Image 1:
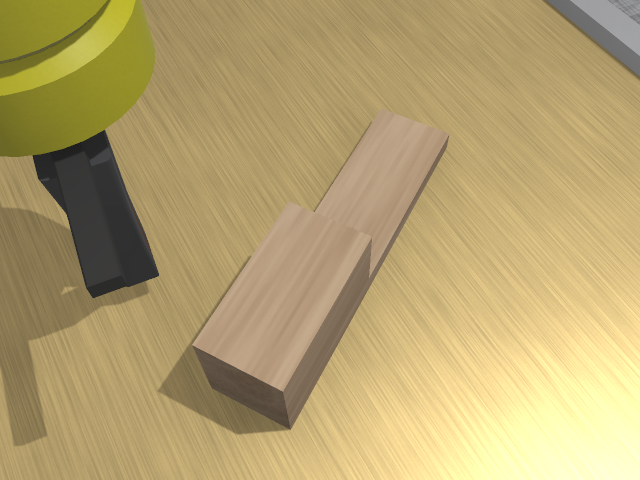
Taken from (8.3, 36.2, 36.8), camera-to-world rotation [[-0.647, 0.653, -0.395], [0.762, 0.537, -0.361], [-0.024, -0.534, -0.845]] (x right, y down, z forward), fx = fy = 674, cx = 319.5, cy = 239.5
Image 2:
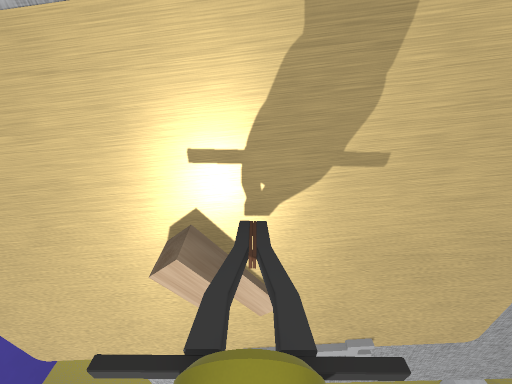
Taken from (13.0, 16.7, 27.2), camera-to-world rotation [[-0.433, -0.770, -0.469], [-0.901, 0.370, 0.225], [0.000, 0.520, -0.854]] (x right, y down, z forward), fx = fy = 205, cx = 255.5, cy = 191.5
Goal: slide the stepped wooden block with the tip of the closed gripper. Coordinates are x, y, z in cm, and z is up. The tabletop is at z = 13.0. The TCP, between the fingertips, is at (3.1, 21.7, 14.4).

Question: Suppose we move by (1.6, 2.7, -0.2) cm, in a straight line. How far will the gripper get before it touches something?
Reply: All the way
